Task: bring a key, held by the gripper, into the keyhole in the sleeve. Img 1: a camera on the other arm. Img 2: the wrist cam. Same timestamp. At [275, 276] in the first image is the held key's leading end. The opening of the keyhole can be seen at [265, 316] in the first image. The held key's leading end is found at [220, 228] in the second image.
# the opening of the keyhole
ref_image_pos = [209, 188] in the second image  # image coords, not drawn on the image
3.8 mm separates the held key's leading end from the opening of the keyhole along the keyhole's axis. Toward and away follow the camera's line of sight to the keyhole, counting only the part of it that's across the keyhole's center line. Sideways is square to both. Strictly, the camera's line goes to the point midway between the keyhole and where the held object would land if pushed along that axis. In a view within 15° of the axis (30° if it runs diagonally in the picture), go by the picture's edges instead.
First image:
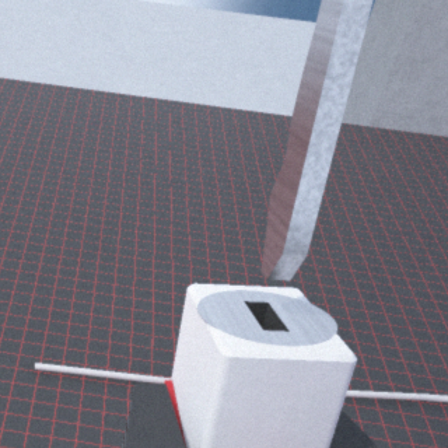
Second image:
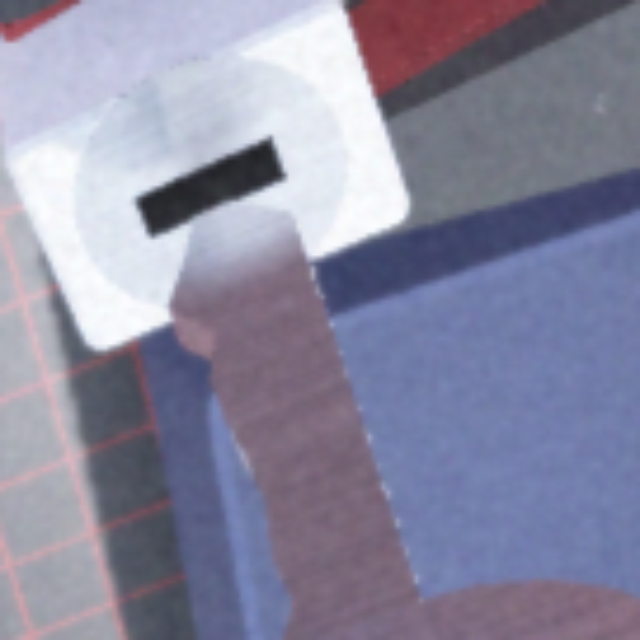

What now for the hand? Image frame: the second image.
It's lined up and straight, so guide it straight in.
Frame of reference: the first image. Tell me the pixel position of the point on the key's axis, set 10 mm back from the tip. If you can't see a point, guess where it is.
[303, 157]
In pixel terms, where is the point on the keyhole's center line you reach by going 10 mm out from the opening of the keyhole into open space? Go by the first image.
[292, 204]
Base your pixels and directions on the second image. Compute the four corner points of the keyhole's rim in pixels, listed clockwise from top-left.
[132, 197], [271, 134], [287, 178], [150, 239]
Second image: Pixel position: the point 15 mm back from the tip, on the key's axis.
[272, 409]
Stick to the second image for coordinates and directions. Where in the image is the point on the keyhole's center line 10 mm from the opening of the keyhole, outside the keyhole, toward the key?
[241, 299]
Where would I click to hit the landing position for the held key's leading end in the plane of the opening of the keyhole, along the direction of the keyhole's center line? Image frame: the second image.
[208, 188]
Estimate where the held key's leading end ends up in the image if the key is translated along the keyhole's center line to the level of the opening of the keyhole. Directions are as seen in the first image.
[265, 316]
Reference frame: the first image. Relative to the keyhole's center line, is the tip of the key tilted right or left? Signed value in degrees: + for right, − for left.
0
